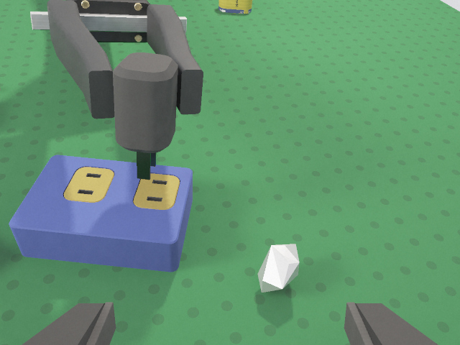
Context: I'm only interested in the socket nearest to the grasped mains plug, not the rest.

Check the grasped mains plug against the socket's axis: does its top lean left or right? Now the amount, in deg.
4° right

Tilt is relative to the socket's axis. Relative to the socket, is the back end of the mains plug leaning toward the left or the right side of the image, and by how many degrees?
Toward the right side, 4 degrees

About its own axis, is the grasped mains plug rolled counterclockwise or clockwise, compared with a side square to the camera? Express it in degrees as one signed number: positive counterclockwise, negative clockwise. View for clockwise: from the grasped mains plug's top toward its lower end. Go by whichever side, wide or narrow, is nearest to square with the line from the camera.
-13

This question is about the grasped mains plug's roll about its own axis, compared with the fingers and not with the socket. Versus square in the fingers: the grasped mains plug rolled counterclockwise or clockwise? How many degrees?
23° clockwise

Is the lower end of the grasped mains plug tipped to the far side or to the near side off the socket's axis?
near side

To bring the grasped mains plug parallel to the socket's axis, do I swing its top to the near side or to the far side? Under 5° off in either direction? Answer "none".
near side

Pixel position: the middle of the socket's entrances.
(157, 190)

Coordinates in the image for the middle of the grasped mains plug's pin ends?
(146, 172)

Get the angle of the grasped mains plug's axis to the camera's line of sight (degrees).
58

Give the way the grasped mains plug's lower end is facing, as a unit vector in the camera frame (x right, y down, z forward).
[-0.11, 0.85, 0.52]

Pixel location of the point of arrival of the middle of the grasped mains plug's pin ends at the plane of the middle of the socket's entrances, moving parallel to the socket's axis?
(148, 191)
